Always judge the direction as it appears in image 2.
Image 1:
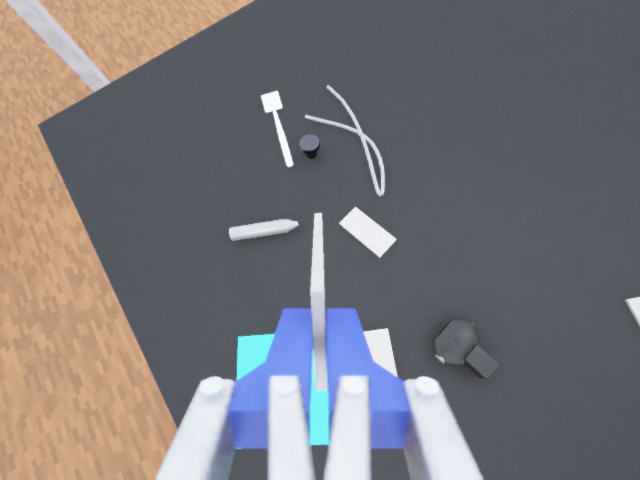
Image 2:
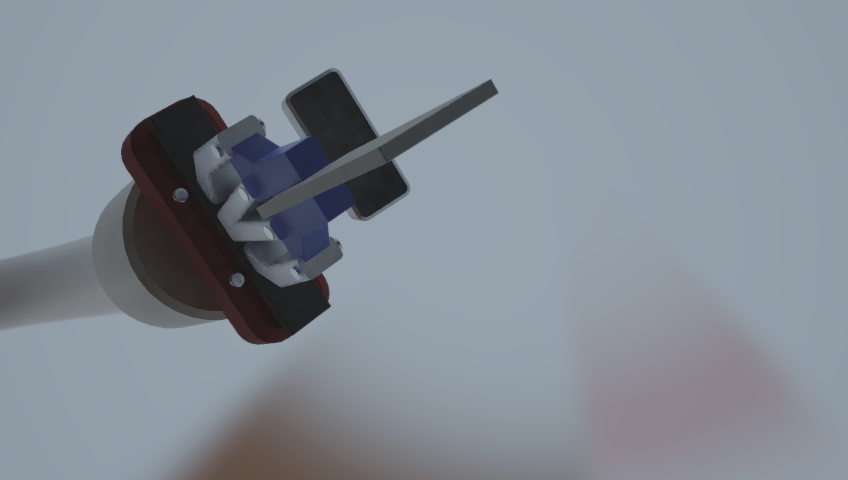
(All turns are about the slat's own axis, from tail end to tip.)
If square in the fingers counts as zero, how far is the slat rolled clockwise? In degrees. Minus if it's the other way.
2

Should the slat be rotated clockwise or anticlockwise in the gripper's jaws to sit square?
Anticlockwise

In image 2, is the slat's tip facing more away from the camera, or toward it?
Toward
